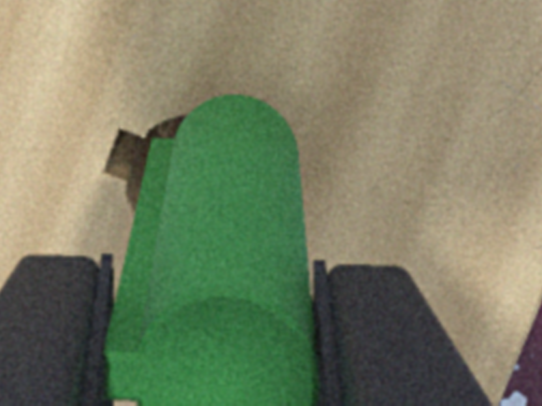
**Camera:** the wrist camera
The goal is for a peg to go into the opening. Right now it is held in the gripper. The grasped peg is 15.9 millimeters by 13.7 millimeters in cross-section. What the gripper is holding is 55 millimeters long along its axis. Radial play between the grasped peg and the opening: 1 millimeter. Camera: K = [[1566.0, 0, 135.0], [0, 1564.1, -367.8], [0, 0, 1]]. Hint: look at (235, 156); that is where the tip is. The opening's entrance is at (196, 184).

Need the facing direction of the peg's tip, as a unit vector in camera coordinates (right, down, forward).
[0.08, 0.03, 1.00]
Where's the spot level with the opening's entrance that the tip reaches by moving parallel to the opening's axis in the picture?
(236, 147)
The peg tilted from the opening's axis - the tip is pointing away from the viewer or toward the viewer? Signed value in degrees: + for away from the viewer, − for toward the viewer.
8
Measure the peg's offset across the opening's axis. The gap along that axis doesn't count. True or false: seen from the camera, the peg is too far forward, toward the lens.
True
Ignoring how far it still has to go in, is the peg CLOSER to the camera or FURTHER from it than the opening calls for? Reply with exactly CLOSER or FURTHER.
CLOSER
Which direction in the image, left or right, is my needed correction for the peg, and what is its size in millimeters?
Left, 3.9 mm
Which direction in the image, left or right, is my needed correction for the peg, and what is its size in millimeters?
Left, 3.9 mm
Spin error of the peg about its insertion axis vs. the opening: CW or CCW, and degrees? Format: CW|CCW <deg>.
CCW 20
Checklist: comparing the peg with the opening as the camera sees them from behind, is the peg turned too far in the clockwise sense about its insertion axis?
No
